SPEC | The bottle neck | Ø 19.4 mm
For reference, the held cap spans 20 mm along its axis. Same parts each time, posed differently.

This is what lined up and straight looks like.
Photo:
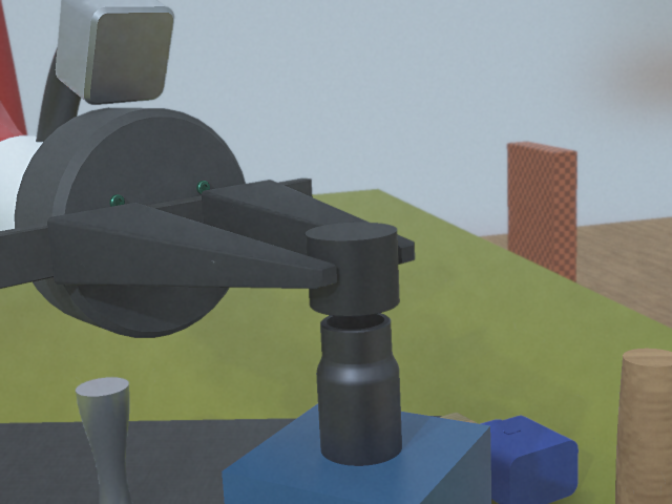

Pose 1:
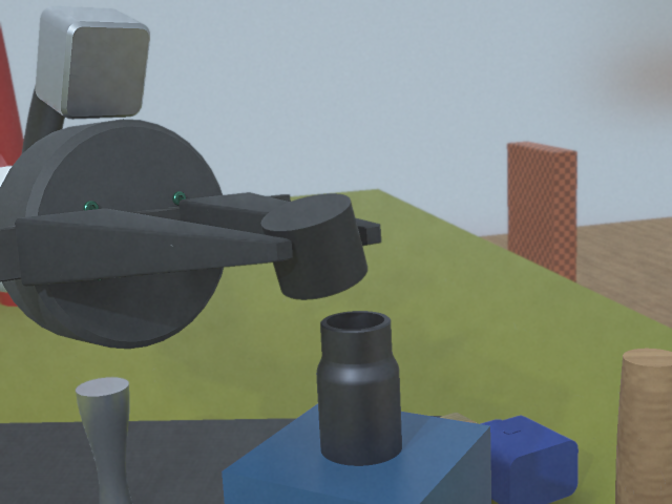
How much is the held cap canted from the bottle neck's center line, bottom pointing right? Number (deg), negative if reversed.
11
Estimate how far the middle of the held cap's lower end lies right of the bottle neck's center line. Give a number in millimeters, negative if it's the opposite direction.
-8
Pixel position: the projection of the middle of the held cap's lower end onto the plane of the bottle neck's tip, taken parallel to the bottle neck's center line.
[326, 319]
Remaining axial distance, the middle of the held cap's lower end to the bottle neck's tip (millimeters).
11 mm

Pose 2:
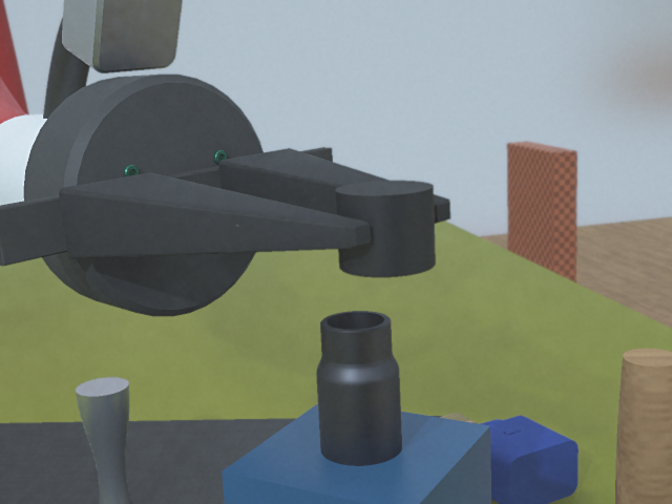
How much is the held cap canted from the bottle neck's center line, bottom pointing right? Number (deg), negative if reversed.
0
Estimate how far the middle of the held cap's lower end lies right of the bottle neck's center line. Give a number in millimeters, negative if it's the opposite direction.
9
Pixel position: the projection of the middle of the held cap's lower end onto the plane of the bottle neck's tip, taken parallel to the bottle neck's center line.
[389, 333]
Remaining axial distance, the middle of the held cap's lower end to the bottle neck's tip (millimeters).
18 mm

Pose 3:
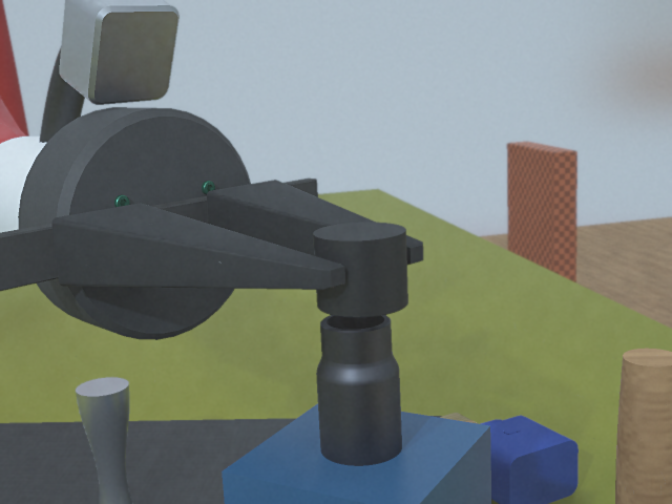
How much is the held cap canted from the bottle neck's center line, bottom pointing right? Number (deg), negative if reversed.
0
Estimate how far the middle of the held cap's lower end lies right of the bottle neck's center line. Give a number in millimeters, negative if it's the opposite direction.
2
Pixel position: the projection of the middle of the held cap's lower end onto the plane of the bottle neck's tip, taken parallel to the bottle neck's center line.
[363, 322]
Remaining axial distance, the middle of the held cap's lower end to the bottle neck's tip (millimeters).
5 mm

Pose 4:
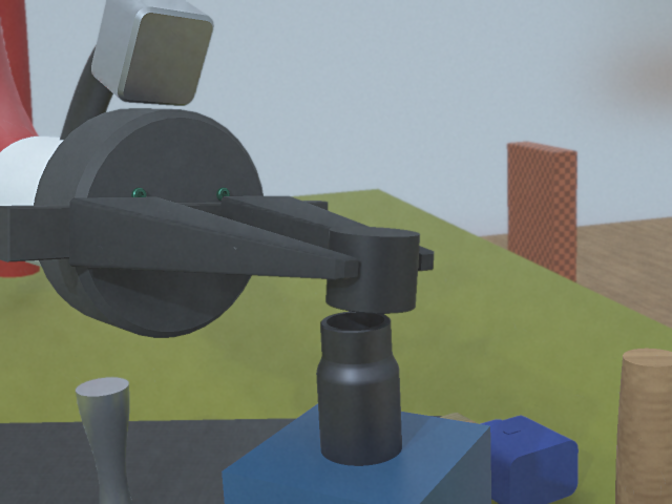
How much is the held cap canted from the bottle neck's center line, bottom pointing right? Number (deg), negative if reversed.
-6
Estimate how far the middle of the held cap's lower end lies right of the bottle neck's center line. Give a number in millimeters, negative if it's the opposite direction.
4
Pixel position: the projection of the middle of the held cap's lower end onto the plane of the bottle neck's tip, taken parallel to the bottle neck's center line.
[371, 319]
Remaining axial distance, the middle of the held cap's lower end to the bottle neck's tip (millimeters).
4 mm

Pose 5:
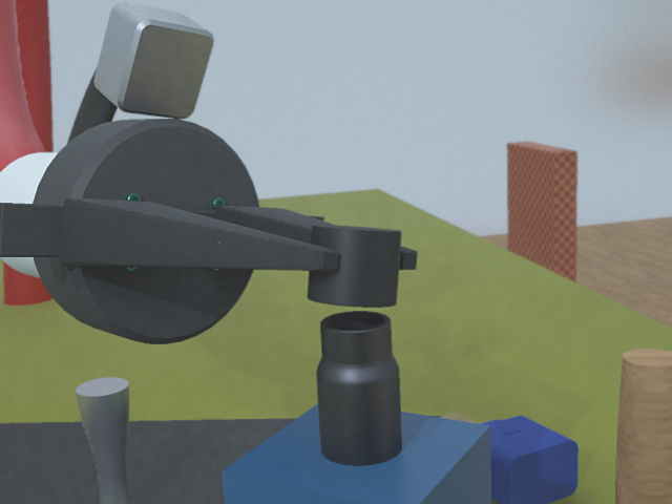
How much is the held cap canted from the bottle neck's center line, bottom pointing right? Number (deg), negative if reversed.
-7
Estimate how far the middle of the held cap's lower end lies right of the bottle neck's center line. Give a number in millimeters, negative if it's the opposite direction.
-1
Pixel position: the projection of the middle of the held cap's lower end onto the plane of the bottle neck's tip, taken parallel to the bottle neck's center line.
[352, 318]
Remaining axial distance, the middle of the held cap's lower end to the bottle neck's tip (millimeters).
5 mm
